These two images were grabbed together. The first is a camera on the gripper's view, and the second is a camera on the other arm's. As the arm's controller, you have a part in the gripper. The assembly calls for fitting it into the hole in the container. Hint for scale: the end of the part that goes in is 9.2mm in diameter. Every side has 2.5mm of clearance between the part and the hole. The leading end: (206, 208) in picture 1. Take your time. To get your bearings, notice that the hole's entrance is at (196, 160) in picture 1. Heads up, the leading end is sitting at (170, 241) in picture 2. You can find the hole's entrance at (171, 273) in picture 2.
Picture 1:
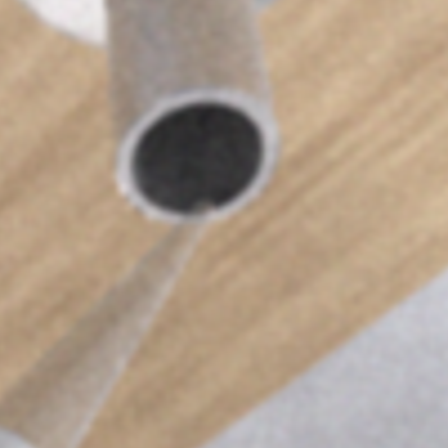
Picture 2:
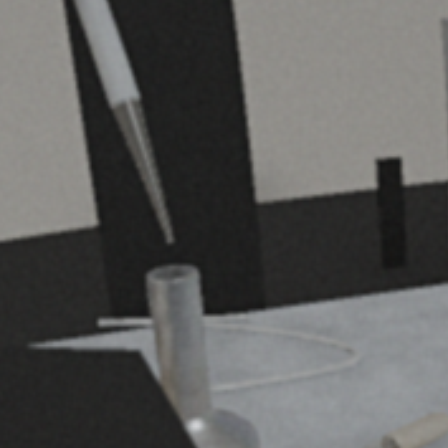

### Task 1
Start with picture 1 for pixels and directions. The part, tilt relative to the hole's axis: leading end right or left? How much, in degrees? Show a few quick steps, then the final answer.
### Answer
Leading end at (206, 208)
30 mm back along its center line: (89, 356)
If it were straight, that would be at (231, 402)
The difference has a component of 133.9 px left
At about 11.23 px/mm, that's 133.9 / 11.23 = 11.9 mm
Its rear end leans asin(11.9 / 30) = 23° that way, so its leading end points right
Answer: 23° right
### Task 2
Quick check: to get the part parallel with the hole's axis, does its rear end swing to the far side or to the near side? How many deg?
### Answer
12° to the far side
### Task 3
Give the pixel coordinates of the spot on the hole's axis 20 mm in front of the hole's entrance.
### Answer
(211, 274)
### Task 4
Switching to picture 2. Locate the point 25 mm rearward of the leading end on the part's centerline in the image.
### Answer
(147, 170)
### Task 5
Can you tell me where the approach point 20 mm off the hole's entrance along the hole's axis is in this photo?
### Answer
(164, 214)
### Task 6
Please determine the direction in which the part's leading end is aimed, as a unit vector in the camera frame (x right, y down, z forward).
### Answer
[0.29, 0.96, -0.04]
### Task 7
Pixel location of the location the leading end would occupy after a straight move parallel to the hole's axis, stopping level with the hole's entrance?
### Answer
(174, 272)
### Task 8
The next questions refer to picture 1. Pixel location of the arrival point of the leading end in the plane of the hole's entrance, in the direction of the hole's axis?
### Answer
(199, 150)
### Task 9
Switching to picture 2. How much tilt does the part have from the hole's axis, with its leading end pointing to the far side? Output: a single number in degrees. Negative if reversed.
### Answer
-24
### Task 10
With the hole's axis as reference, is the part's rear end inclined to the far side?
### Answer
Yes
